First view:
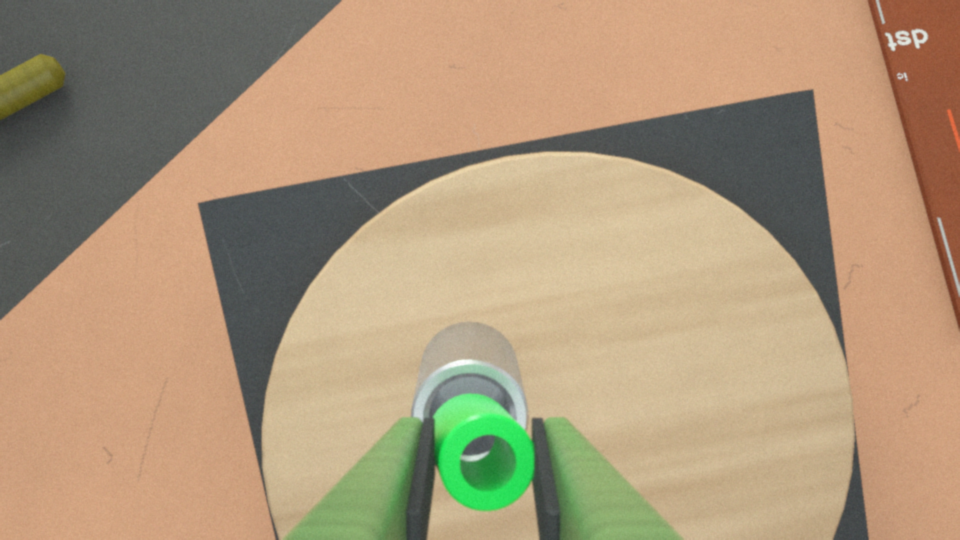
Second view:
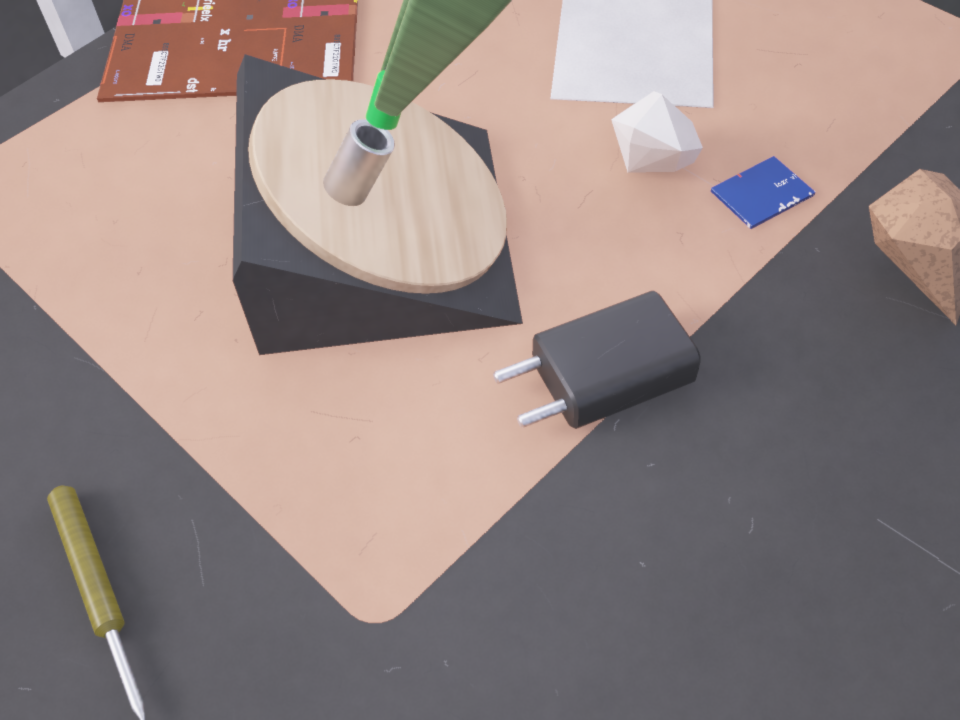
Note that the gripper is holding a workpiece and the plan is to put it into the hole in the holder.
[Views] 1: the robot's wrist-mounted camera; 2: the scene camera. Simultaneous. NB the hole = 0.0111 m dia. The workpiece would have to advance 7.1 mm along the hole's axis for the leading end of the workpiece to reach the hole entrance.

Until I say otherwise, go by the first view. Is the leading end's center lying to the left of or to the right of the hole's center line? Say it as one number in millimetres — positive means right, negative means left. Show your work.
Leading end at [470, 436], hole at [469, 418]
Gap along the axis ≈ 7.1 mm
Pushed straight in, it lands at [470, 418]
Its miss has a component of 0.6 px right
Scale that way ≈ 7.44 px/mm
Offset = 0.6 / 7.44 = 0.1 mm
So: 0.1
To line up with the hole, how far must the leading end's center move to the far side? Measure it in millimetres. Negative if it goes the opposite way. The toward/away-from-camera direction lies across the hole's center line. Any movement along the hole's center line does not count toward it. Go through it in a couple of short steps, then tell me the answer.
The first view: leading end at [470, 436], hole at [469, 418]
The second view: leading end at [381, 120], hole at [373, 136]
Let g be the gap along the axis, d the offset away from the first view's camera, and s the offset to the right in the first view
s ≈ 0.1 mm
In the first view it looks 2.2 mm out along the axis: 0.31 g + 0.95 d = 2.2
In the second view it looks 5.8 mm out along the axis: 0.8 g + 0.12 d + 0.59 s = 5.8
Solving: g = 7.2 mm, d = 0.0 mm
So: 0.0
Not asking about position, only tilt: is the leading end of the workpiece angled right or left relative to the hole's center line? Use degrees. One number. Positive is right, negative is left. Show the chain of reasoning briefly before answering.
Leading end at [470, 436]
10 mm back along its center line: [481, 452]
If it were straight, that would be at [471, 465]
The difference has a component of 10.6 px right
At about 8.69 px/mm, that's 10.6 / 8.69 = 1.2 mm
Its back end leans asin(1.2 / 10) = 7° that way, so its leading end points left
So: -7
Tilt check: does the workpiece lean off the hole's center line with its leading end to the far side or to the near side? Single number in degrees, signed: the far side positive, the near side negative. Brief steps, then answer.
Leading end at [470, 436]
10 mm back along its center line: [481, 452]
If it were straight, that would be at [471, 465]
The difference has a component of 11.8 px to the near side
At about 8.32 px/mm, that's 11.8 / 8.32 = 1.4 mm
Its back end leans asin(1.4 / 10) = 8° that way, so its leading end points to the far side
So: 8
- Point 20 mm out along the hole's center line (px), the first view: [470, 474]
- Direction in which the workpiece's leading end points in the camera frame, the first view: [-0.14, 0.00, 0.99]
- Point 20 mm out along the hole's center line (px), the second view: [397, 90]
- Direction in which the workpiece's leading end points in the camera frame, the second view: [-0.32, 0.69, 0.65]
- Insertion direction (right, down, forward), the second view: [-0.45, 0.56, 0.69]
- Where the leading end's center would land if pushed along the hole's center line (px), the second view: [373, 135]
